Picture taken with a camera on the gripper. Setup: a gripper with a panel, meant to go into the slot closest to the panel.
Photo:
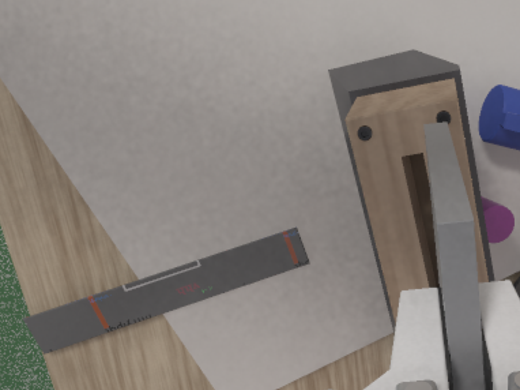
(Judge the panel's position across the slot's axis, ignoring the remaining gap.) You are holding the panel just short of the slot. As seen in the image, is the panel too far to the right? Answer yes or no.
Yes
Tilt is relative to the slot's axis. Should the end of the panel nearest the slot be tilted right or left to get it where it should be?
right
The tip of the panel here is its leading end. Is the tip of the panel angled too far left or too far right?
Too far left
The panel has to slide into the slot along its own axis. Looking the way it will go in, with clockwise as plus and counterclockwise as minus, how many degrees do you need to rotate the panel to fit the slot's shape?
-5°
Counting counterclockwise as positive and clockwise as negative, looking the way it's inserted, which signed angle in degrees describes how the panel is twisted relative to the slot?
-5°
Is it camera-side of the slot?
Yes.
